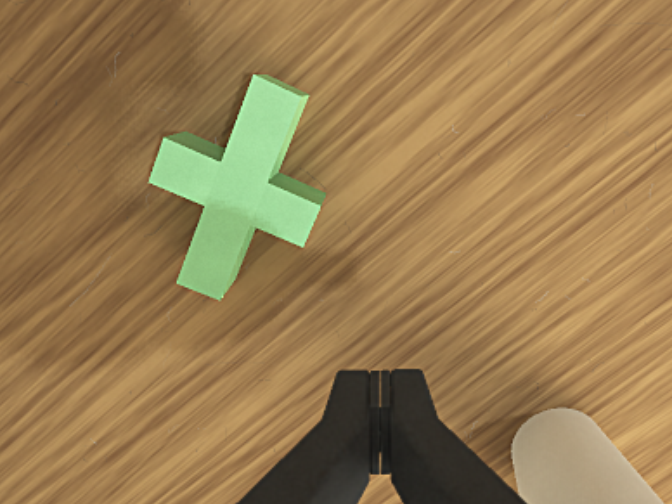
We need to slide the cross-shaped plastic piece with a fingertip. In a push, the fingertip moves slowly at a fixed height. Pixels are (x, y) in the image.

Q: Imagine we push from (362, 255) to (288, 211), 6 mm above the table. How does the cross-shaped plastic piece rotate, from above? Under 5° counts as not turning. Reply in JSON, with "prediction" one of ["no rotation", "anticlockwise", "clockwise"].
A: {"prediction": "no rotation"}
